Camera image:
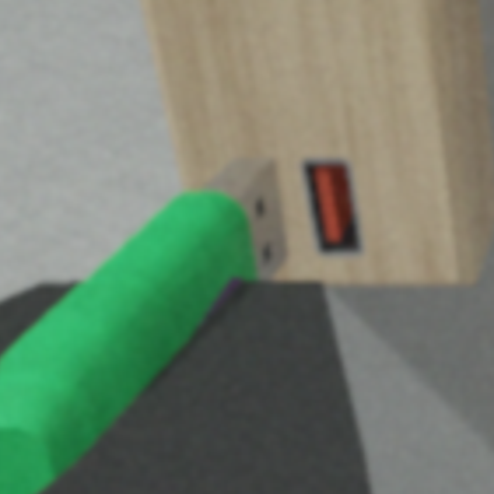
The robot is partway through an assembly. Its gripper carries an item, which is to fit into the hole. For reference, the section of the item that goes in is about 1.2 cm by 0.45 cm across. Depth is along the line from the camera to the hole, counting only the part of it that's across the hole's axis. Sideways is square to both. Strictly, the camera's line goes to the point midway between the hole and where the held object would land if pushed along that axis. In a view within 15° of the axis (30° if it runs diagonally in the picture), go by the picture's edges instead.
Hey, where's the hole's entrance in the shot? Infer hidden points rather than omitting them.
(333, 208)
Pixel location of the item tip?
(262, 207)
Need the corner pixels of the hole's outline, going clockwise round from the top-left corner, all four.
(303, 162), (346, 162), (361, 252), (319, 252)
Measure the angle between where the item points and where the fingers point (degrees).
5 degrees
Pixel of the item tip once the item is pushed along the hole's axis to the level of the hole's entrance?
(296, 158)
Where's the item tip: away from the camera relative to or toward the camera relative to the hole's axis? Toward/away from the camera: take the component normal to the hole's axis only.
Toward
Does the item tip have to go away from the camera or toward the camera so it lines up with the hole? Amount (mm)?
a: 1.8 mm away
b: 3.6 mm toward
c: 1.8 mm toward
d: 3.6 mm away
d
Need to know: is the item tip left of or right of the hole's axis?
Left
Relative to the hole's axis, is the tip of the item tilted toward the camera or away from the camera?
Away
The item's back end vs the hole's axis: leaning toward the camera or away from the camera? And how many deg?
Toward, 4 degrees
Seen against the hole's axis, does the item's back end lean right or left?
Left
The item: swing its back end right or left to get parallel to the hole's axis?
Right
